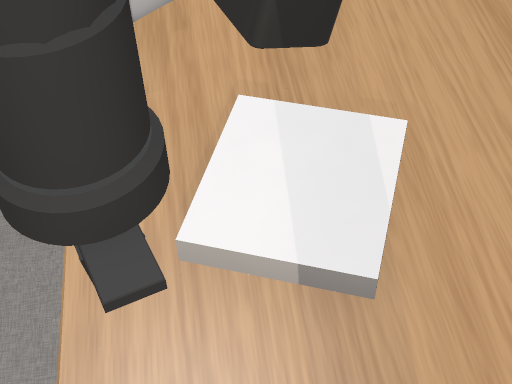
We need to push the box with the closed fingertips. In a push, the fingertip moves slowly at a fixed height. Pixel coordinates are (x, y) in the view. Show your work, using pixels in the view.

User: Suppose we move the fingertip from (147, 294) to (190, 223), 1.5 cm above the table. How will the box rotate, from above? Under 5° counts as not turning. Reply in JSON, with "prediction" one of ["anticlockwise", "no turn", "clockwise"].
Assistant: Center of mass: (299, 186)
Looking along the push, its line passes 5.7 cm left of the center of mass.
Pushing on the left turns it clockwise.
Answer: {"prediction": "clockwise"}
